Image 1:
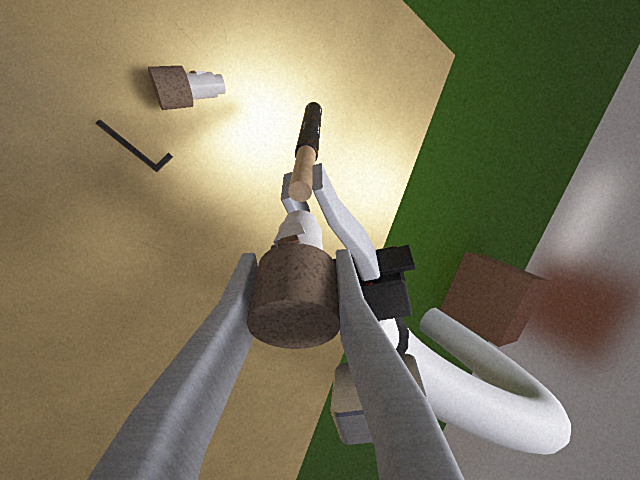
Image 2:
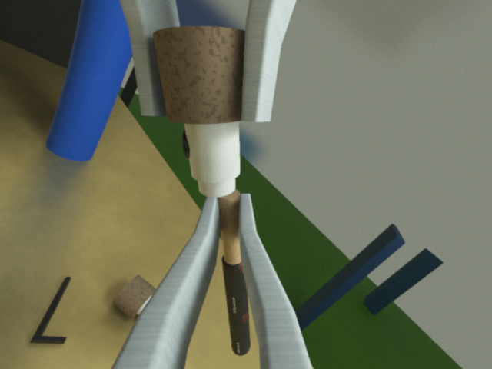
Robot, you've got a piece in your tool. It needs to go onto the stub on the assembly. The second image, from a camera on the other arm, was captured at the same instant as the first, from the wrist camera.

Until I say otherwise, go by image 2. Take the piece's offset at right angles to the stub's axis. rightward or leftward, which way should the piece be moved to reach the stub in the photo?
rightward
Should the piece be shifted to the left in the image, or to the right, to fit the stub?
It should be shifted to the right.
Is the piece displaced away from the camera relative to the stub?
No
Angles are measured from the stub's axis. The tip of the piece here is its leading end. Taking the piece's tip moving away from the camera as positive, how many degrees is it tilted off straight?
3°
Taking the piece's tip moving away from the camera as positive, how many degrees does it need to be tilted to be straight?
-3°
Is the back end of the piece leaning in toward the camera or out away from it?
toward
